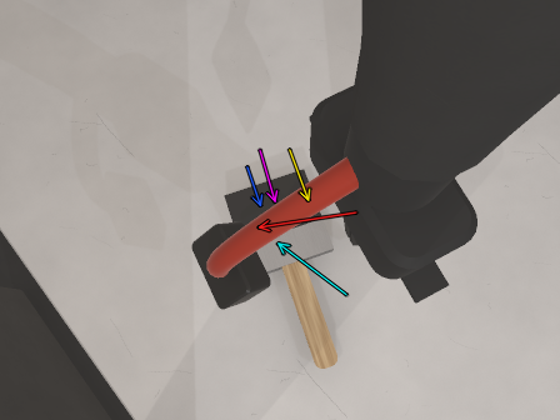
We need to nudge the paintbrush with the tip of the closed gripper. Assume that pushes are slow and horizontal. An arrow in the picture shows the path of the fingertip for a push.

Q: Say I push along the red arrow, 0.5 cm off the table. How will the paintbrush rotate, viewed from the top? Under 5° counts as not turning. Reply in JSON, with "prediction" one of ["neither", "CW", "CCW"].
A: {"prediction": "CCW"}
